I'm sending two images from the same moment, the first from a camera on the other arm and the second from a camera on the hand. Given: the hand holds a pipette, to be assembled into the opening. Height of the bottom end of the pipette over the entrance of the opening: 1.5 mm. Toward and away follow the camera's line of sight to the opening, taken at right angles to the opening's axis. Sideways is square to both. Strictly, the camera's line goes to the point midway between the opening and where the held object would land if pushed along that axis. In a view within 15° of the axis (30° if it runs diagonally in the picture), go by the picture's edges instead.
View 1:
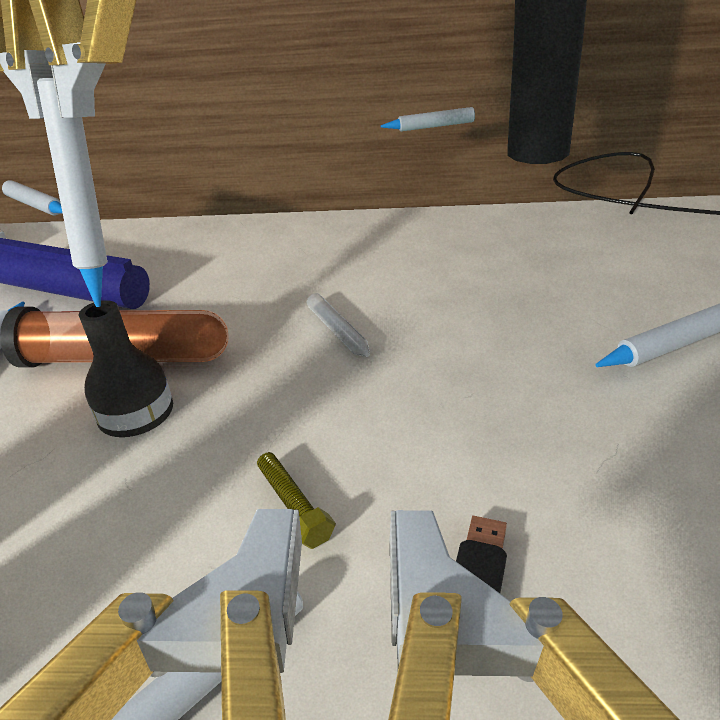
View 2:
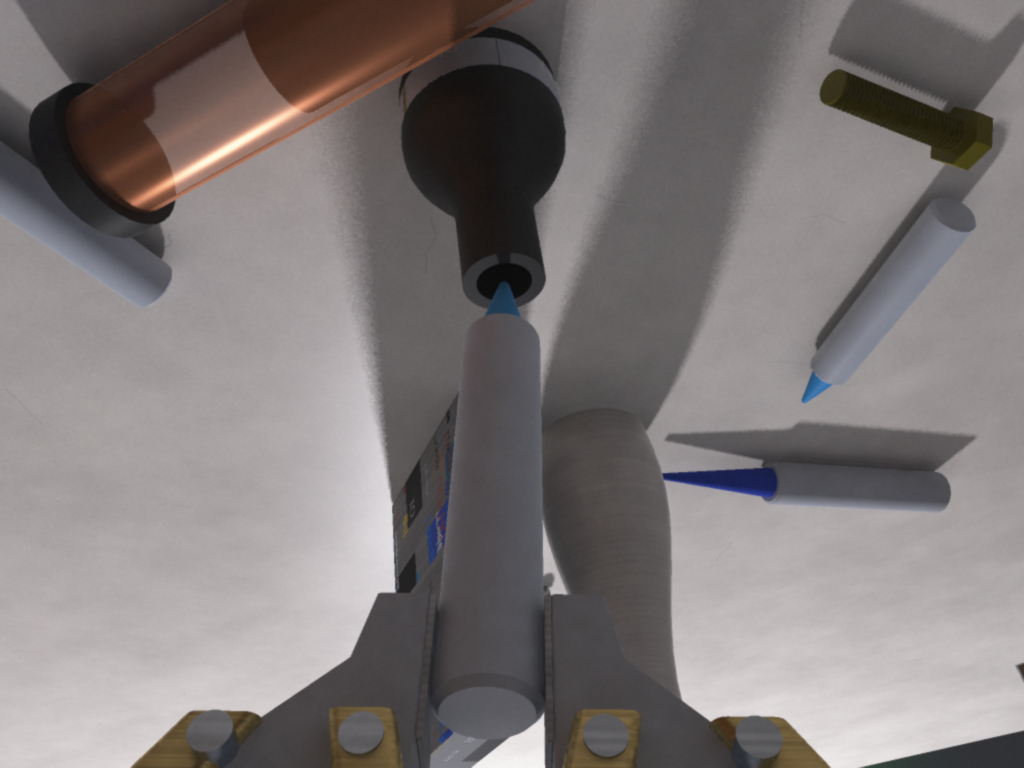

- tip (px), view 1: [98, 306]
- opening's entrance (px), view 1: [98, 310]
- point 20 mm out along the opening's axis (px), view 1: [82, 266]
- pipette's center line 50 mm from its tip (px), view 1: [74, 177]
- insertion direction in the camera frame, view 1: [0.07, 0.79, 0.60]
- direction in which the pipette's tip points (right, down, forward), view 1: [0.03, 0.93, 0.36]
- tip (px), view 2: [504, 285]
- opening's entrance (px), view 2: [504, 282]
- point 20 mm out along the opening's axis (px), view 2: [516, 369]
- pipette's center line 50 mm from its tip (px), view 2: [496, 486]
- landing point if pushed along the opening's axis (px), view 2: [503, 279]
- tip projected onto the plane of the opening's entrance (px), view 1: [99, 309]
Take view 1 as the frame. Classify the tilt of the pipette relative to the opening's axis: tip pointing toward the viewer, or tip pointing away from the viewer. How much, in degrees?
toward, 13.5°
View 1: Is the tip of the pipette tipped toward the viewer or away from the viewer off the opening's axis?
toward
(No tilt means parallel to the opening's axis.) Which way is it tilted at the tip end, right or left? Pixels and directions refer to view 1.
left
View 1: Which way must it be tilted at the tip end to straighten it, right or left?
right
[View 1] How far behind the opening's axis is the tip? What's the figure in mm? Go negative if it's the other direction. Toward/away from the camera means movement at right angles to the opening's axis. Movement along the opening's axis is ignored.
0.5
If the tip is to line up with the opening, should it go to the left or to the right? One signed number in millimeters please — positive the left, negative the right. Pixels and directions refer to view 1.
0.6
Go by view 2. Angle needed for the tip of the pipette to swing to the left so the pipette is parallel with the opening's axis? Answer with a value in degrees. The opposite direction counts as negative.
5.8
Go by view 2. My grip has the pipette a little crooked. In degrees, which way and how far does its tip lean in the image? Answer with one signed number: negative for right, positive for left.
-5.8°
